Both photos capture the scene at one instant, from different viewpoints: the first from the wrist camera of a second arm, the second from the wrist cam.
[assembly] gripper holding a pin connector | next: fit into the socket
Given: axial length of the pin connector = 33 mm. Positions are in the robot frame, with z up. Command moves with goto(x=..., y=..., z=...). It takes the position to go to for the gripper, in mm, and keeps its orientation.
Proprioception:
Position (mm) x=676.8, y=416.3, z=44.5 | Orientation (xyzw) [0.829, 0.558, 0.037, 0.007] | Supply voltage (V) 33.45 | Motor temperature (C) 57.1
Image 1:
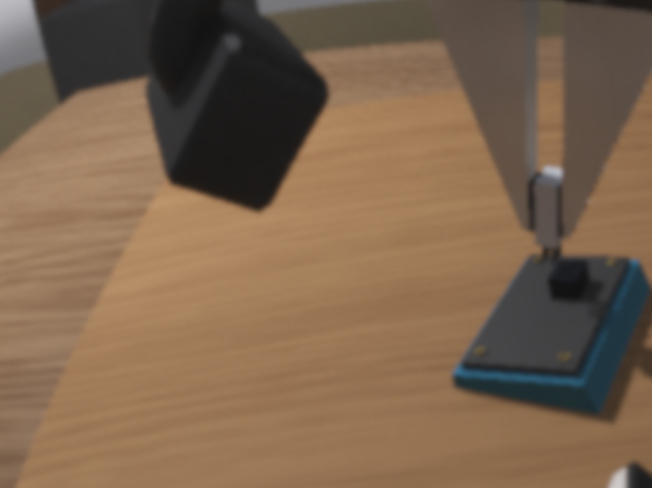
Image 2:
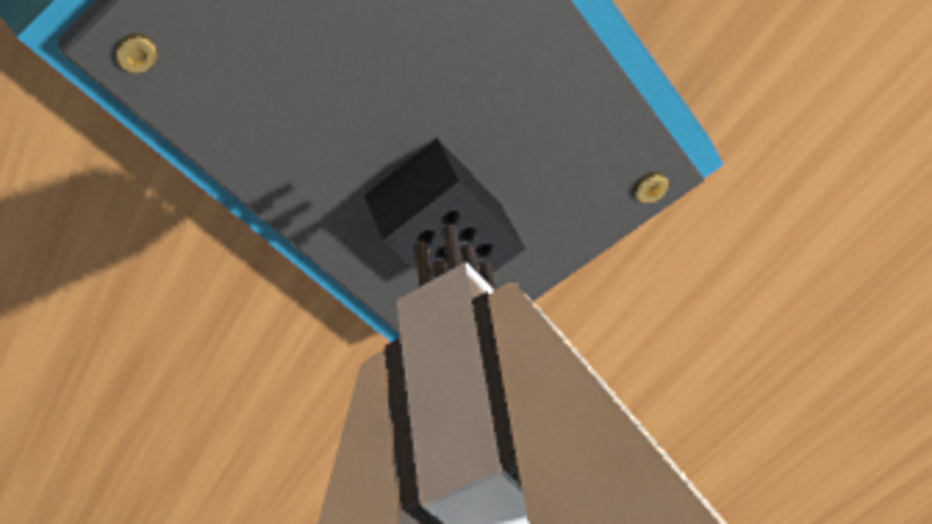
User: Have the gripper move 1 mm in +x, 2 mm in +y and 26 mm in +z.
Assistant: goto(x=677.8, y=418.3, z=70.5)
